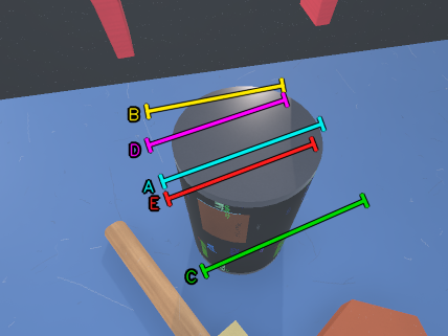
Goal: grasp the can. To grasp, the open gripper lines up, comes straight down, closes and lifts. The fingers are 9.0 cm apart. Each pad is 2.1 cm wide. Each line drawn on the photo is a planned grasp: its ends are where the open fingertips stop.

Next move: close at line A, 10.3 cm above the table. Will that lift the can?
Yes
